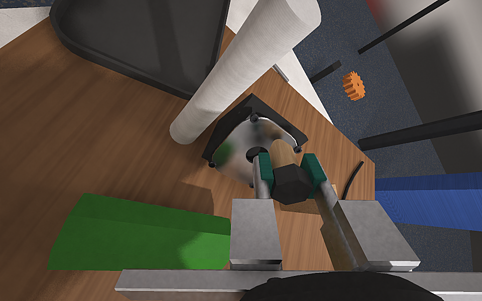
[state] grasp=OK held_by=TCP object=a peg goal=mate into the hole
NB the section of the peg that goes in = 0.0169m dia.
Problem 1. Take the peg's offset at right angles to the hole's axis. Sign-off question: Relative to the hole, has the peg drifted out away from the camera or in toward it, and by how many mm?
In toward the camera, 11 mm
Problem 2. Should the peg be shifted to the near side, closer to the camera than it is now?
No
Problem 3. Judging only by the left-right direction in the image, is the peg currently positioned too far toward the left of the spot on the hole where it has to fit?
No
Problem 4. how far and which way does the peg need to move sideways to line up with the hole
17 mm left
